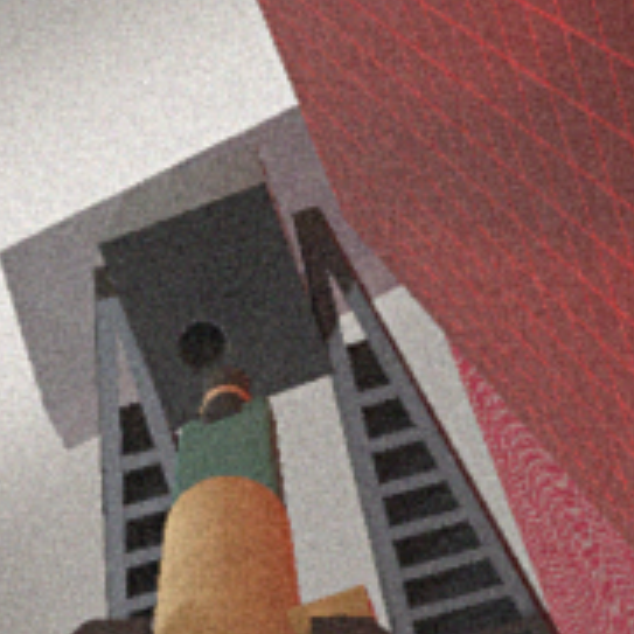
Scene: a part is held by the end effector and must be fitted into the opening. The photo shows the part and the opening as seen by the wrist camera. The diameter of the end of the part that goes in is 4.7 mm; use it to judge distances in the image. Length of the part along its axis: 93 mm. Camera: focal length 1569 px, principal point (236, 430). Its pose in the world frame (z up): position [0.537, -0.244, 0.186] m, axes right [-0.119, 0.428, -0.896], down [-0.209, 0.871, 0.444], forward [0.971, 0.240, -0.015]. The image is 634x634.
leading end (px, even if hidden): (227, 385)
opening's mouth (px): (203, 344)
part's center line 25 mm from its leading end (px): (227, 455)
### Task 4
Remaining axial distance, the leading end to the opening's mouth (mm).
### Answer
Unclear when looking along the axis: probably 3 to 21 mm. A look from the side would settle it.
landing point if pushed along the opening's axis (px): (226, 345)
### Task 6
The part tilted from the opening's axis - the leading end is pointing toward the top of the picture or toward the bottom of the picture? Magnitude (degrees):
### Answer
0°
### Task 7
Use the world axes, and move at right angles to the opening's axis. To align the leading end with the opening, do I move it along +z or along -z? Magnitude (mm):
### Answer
2 mm +z
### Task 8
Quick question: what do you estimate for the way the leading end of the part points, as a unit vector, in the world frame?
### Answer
[0.99, 0.00, -0.12]
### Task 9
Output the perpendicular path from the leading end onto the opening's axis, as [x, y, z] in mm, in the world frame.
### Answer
[0.3, -1.2, 2.2]
